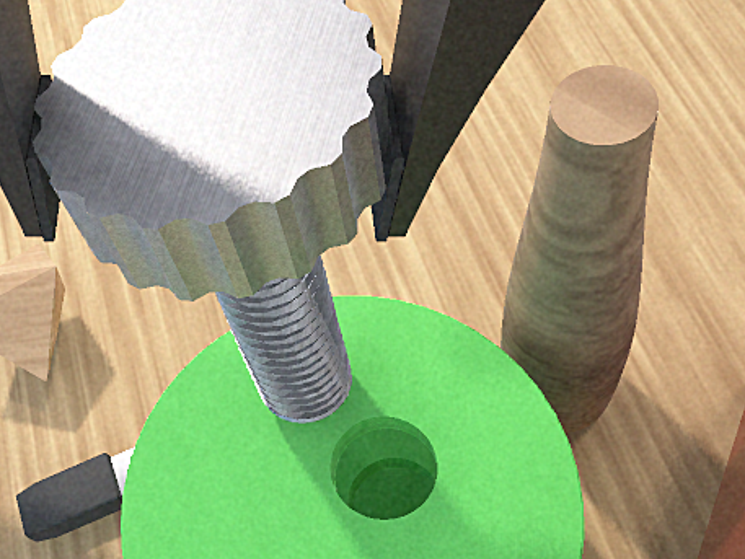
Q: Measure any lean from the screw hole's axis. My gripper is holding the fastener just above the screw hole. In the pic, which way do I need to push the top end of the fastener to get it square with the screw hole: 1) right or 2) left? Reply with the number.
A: 2
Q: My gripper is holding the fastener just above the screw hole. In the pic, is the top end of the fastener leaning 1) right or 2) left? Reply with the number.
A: 1
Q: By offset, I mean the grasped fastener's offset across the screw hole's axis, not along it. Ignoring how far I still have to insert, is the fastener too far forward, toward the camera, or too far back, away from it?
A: It's too far back.
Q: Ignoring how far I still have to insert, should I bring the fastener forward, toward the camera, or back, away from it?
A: I should bring it forward.
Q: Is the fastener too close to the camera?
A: No.
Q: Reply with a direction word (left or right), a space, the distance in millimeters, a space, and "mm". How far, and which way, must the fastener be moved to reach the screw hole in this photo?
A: right 8.7 mm
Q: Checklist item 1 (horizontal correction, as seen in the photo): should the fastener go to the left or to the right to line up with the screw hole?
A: Right
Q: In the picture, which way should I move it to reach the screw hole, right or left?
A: right
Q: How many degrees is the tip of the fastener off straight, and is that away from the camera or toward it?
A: 4°, toward the camera
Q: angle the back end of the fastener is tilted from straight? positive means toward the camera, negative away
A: -4°
